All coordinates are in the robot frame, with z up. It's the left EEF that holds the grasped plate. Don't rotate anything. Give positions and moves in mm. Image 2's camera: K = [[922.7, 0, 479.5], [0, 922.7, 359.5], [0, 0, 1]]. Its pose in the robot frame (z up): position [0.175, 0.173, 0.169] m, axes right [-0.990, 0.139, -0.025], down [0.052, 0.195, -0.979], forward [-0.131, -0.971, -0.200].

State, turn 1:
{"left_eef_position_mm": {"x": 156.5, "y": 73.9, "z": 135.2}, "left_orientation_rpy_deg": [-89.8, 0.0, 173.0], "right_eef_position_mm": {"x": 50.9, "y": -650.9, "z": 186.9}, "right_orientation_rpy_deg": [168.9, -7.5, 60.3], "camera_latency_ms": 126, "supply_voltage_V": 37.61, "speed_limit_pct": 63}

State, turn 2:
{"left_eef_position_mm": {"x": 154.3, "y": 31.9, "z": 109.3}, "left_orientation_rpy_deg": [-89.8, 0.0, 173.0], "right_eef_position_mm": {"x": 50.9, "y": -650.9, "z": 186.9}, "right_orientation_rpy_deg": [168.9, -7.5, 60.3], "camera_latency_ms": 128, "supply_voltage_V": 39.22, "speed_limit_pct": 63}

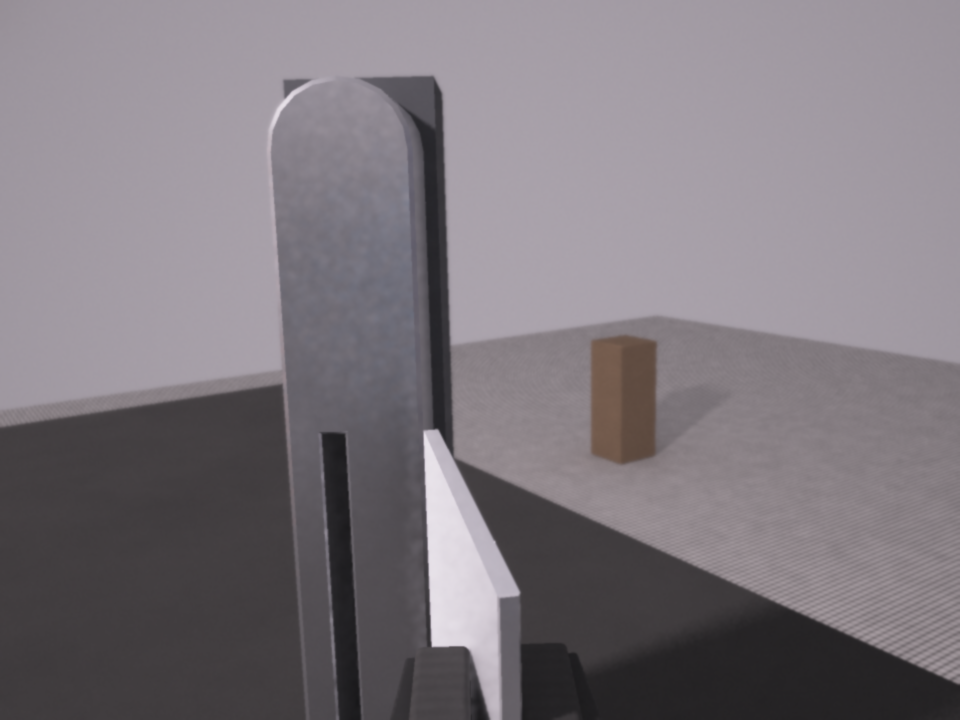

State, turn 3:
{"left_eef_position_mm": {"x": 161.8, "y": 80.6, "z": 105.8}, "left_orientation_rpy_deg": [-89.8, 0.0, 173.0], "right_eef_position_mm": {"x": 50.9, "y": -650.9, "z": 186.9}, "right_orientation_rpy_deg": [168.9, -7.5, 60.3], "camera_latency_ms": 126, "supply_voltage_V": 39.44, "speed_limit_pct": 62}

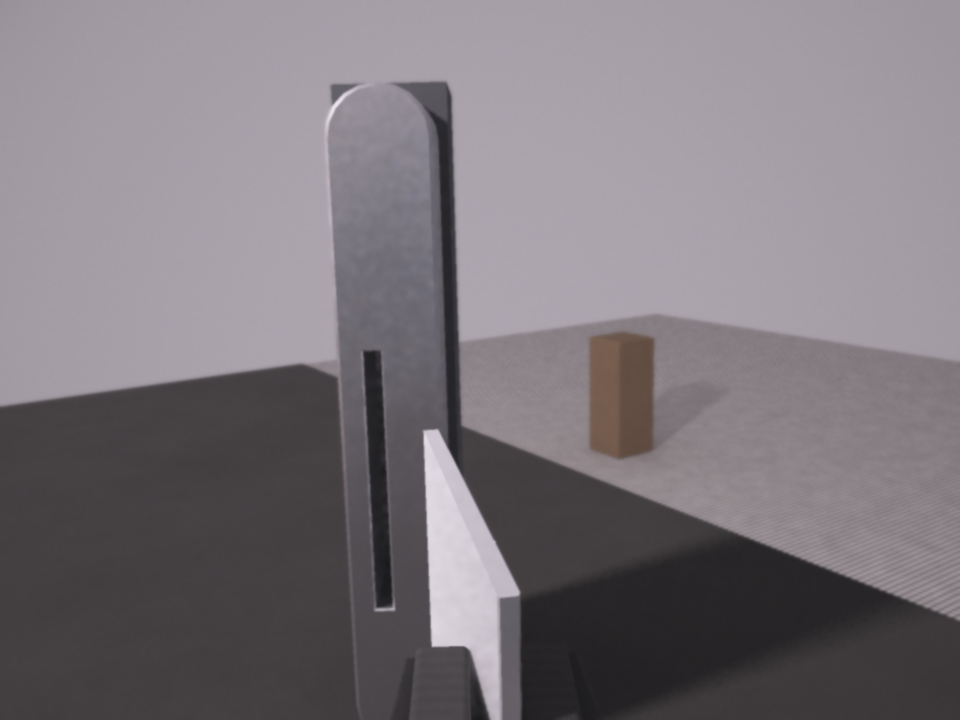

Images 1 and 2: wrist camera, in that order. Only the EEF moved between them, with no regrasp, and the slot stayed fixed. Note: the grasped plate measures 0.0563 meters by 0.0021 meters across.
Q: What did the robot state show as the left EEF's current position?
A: {"x": 161.8, "y": 80.6, "z": 105.8}
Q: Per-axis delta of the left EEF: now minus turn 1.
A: {"x": 5.3, "y": 6.7, "z": -29.4}
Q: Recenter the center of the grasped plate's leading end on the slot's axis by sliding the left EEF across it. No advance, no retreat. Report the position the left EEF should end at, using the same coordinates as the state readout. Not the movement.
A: {"x": 176.9, "y": 78.5, "z": 105.9}
